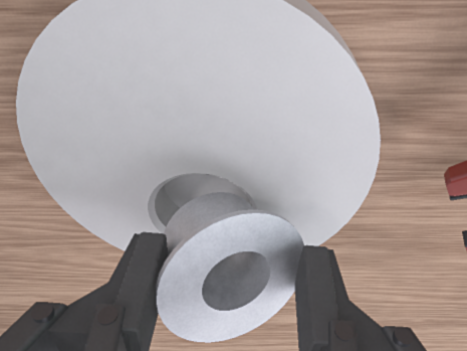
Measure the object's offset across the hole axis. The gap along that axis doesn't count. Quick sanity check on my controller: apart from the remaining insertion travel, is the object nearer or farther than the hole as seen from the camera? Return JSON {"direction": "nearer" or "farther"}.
{"direction": "nearer"}
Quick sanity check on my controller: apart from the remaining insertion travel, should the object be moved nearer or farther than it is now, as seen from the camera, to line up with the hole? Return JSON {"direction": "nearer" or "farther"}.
{"direction": "farther"}
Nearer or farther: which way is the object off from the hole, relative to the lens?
Nearer
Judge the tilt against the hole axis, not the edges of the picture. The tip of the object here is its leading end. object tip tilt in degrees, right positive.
-22
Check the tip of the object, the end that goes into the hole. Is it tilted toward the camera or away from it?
Away from it
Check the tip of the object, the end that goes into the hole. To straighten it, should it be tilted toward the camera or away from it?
Toward the camera
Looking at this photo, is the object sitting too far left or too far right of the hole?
It's sitting too far right.
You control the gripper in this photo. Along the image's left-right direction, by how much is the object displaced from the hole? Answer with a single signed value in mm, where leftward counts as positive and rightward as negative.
-4.5 mm
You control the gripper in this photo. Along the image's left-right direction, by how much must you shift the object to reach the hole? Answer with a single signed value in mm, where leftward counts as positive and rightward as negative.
+4.5 mm
